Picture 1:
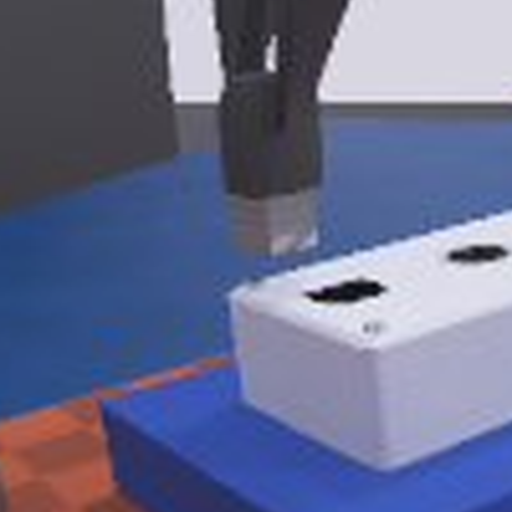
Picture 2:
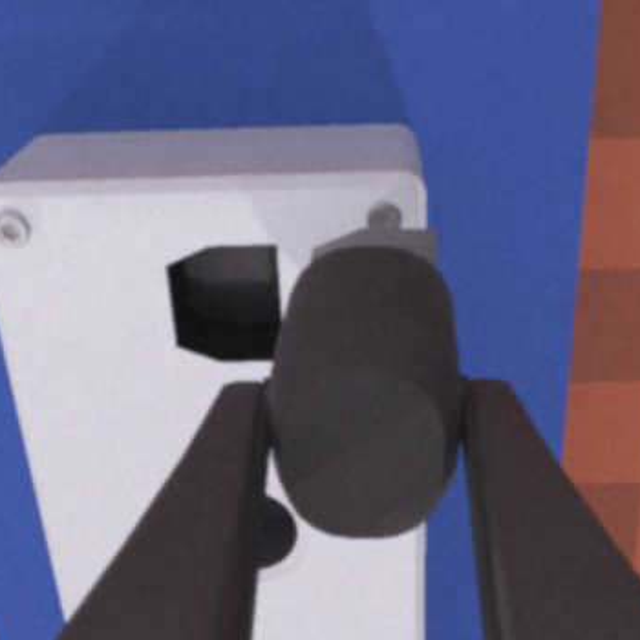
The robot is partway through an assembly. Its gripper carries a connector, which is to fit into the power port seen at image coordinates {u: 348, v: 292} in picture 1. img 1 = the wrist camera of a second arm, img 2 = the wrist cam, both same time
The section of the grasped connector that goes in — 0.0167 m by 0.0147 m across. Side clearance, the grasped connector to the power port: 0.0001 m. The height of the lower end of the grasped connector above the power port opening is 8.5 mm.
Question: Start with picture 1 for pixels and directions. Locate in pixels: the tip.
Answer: (278, 245)
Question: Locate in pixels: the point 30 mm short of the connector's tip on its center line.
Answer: (268, 113)
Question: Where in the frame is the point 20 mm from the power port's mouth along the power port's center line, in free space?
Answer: (338, 202)
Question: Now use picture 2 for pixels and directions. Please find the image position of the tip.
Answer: (374, 292)
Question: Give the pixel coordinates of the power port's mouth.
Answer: (226, 305)
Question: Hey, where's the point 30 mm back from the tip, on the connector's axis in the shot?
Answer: (365, 413)
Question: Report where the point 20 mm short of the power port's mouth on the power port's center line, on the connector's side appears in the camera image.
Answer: (205, 372)
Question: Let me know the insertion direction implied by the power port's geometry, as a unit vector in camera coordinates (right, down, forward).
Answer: [0.01, -0.50, 0.86]
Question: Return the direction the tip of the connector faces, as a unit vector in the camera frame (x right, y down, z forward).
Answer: [0.04, -0.52, 0.85]
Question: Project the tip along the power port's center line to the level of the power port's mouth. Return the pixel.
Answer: (373, 267)
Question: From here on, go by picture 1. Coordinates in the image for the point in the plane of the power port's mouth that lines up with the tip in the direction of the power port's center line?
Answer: (282, 281)
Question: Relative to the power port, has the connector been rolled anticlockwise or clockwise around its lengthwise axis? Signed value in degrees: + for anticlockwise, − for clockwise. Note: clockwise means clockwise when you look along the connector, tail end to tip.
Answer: -1
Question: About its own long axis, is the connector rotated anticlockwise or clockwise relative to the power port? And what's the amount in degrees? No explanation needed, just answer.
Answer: Clockwise, 1 deg
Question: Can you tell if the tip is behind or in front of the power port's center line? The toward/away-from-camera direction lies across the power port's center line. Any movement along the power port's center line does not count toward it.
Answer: Behind
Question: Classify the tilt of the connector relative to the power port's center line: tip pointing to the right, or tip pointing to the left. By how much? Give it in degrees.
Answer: Left, 2 deg
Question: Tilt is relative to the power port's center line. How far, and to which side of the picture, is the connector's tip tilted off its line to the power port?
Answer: 2° to the left
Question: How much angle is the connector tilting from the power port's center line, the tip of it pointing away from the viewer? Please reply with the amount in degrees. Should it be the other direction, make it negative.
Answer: 1
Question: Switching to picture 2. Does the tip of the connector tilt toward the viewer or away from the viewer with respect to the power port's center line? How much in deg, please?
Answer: Toward, 1 deg
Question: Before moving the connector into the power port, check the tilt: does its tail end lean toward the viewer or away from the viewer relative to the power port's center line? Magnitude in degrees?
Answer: Away, 1 deg
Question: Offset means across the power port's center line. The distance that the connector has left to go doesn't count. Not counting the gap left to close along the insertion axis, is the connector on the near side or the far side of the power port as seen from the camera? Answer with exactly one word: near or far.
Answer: near
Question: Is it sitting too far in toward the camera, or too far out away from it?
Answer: Too far in toward the camera
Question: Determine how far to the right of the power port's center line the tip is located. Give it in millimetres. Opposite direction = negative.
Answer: 19
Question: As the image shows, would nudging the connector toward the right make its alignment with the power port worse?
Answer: Yes
